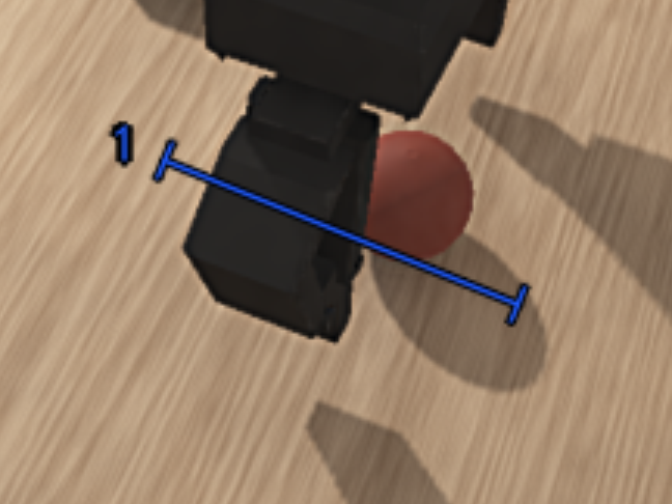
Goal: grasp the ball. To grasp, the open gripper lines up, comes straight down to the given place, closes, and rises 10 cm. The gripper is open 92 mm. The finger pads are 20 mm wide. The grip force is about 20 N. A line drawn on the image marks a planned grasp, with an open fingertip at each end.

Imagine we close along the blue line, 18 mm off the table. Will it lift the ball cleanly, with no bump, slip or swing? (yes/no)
no
